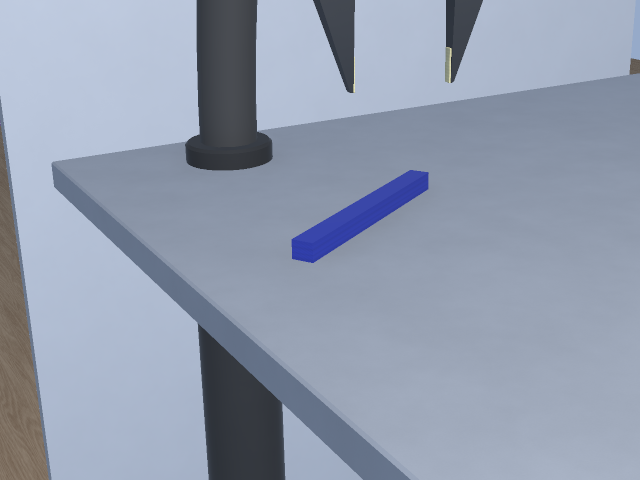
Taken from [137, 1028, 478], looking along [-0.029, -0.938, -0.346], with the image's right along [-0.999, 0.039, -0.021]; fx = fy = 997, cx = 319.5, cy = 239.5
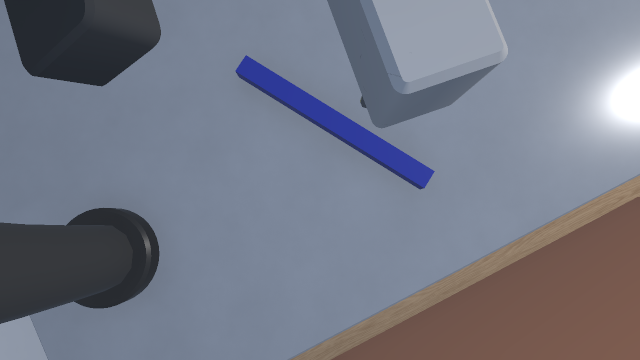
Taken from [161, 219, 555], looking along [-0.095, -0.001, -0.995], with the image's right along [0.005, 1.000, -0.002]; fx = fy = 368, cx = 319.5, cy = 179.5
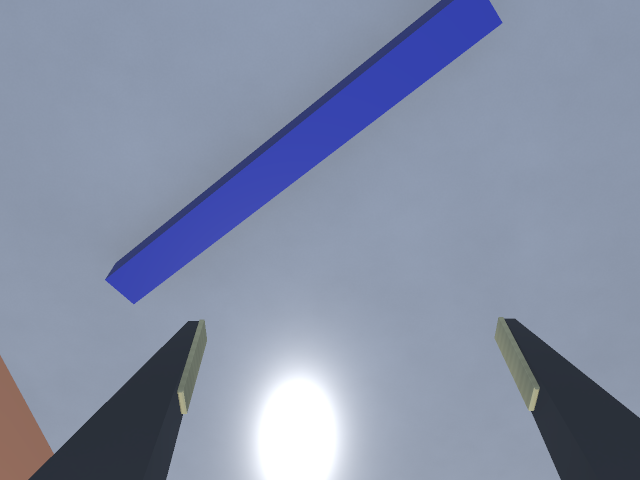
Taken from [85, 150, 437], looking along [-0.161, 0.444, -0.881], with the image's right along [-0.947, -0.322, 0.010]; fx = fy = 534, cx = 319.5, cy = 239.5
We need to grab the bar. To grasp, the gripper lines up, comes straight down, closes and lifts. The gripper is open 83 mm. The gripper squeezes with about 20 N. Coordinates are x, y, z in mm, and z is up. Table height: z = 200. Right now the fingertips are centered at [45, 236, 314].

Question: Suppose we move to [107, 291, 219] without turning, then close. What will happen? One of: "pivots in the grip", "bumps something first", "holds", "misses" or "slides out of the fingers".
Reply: misses

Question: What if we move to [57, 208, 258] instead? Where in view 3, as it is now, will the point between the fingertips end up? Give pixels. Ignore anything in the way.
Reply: [335, 160]

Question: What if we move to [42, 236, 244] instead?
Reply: [346, 221]

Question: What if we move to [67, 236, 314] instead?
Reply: [275, 307]

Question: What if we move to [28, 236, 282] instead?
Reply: [391, 282]
